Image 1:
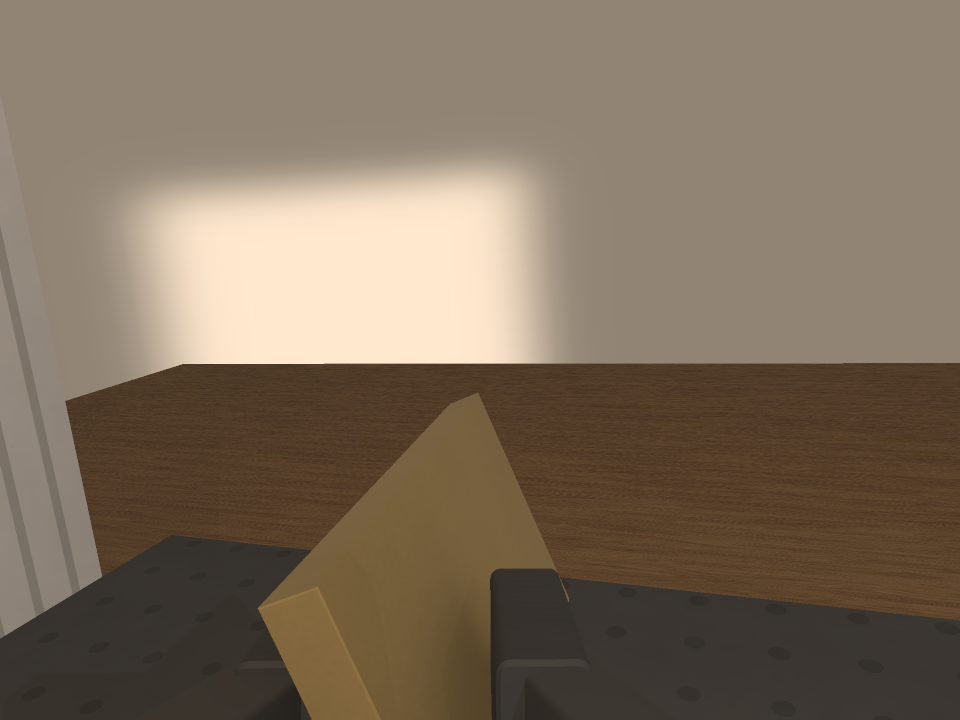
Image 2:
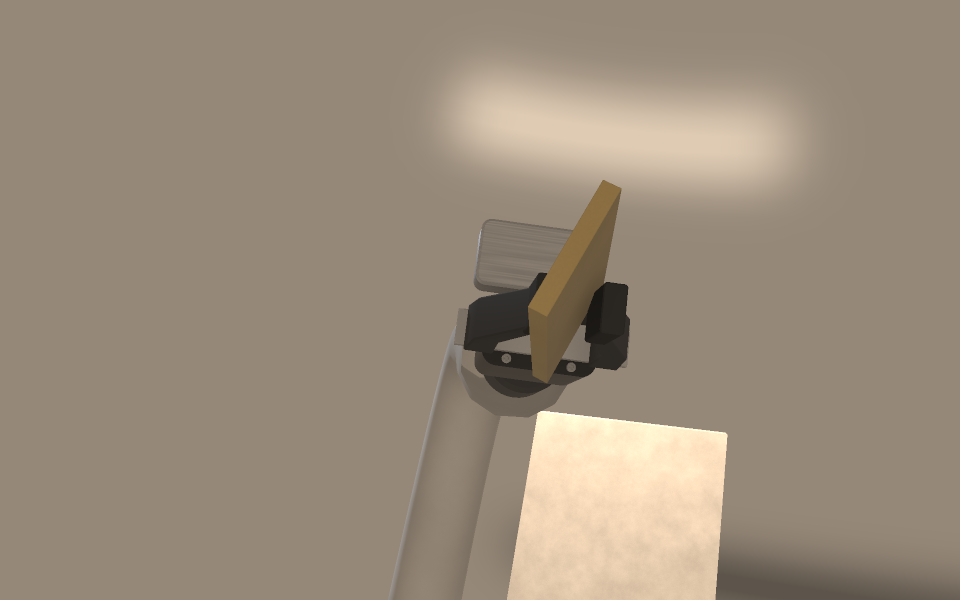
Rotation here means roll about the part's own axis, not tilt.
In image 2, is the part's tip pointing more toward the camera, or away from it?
Toward
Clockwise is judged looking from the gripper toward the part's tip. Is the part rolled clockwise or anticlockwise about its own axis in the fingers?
Anticlockwise
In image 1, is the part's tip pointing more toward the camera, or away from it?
Away
